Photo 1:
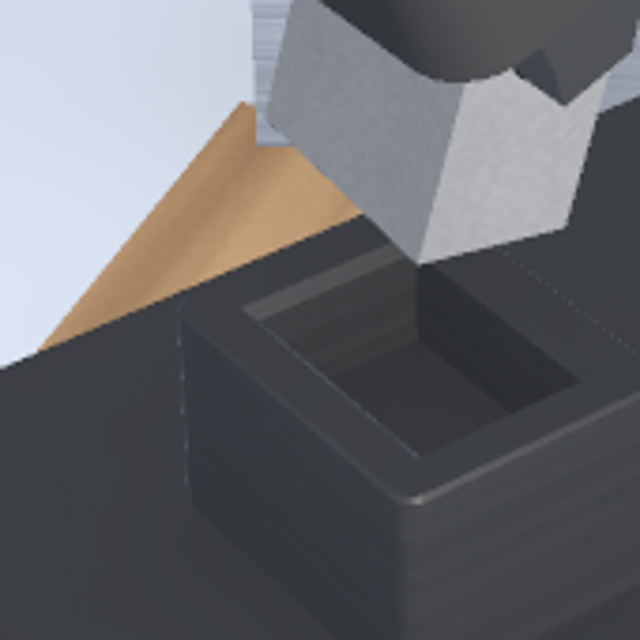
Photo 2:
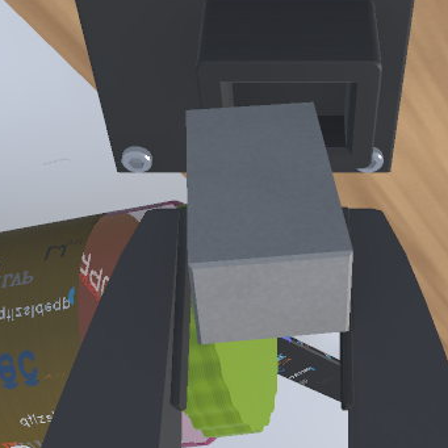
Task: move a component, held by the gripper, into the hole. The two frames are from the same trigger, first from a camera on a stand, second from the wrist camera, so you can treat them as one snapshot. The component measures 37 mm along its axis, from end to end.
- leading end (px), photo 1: [412, 178]
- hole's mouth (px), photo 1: [418, 339]
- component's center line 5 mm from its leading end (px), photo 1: [426, 123]
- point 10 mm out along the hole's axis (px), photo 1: [417, 232]
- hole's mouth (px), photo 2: [289, 120]
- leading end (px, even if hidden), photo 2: [251, 142]
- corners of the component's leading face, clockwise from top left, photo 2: [189, 111], [309, 103], [309, 171], [197, 179]
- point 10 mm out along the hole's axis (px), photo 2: [288, 160]
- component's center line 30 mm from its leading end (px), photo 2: [267, 263]
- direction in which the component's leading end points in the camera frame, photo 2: [-0.11, -0.63, 0.77]
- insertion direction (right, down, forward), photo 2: [0.00, -0.77, 0.64]
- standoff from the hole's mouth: 9.9 mm
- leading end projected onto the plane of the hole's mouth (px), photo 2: [253, 102]
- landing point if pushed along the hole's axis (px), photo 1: [413, 283]

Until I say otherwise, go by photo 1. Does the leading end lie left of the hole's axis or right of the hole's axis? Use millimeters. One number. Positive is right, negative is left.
-0.3

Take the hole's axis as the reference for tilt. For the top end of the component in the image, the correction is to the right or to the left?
left

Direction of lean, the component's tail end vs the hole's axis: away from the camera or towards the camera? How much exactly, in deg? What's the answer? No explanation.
away, 1°

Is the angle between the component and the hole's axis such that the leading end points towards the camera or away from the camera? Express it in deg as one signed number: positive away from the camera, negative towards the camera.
-1

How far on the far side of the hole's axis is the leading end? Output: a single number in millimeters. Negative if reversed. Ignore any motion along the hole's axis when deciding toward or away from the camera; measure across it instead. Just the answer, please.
+7.2

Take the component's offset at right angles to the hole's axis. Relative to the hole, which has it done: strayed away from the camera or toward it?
away
